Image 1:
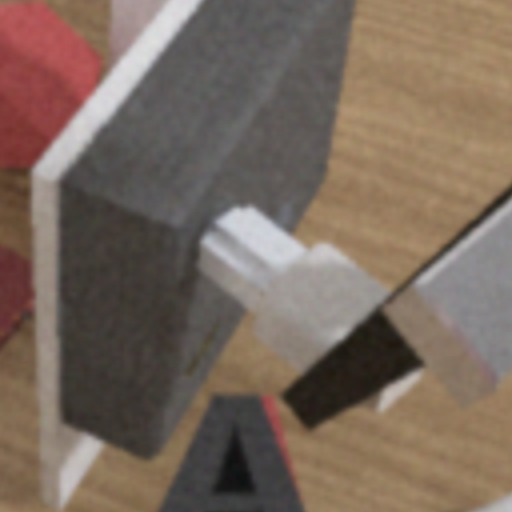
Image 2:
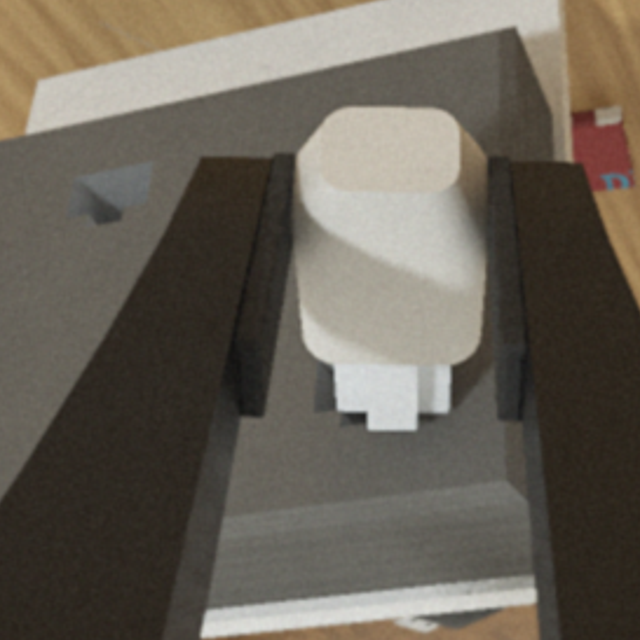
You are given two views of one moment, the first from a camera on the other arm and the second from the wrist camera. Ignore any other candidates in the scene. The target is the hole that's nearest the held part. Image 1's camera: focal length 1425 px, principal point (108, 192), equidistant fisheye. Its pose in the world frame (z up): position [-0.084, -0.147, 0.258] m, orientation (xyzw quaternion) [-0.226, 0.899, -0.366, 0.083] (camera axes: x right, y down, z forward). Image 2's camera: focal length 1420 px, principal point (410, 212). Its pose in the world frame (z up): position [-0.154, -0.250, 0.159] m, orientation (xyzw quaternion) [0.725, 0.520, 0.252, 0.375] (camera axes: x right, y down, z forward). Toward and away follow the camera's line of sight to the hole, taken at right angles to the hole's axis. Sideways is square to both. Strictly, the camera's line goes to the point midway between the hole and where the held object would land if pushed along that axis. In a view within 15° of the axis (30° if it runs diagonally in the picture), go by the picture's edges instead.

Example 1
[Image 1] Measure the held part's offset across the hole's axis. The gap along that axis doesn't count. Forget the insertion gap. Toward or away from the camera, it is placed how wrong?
Too much toward the camera
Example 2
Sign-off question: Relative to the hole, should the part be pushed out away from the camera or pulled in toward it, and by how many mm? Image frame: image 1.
Out away from the camera, 5.5 mm
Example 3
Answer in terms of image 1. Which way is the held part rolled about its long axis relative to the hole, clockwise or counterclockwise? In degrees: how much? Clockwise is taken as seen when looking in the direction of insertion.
0.5° counterclockwise
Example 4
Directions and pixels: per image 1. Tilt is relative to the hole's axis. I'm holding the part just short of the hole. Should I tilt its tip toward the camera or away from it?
Toward the camera.
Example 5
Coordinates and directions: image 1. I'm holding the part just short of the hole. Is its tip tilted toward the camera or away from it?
Away from the camera.
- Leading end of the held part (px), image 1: (222, 236)
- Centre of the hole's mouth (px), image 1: (216, 224)
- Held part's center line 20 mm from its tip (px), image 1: (311, 305)
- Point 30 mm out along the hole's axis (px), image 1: (379, 288)
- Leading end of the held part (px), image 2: (393, 385)
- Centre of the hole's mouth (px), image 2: (365, 378)
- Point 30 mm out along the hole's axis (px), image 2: (252, 228)
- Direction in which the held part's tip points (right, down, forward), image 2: [0.00, 0.60, 0.80]
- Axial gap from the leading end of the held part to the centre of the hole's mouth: 3.1 mm
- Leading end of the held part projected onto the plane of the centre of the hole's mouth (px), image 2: (403, 398)
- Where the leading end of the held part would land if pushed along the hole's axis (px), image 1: (205, 229)
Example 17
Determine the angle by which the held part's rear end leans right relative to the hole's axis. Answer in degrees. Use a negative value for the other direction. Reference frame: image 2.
16.6
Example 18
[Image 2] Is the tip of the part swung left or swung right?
It's swung left.
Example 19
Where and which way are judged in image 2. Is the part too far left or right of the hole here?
right
